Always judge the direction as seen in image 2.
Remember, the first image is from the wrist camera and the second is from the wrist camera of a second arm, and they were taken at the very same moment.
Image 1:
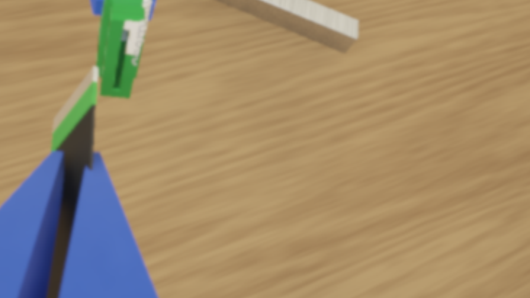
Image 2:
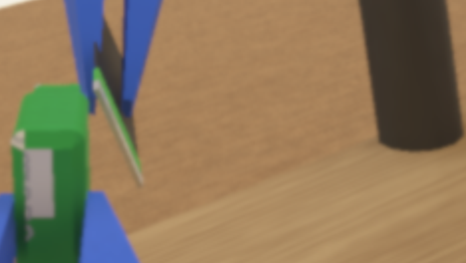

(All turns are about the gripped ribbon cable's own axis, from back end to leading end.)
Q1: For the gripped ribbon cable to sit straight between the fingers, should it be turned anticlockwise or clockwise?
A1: clockwise
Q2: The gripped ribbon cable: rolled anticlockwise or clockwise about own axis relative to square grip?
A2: anticlockwise
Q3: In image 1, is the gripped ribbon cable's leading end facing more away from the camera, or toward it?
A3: away
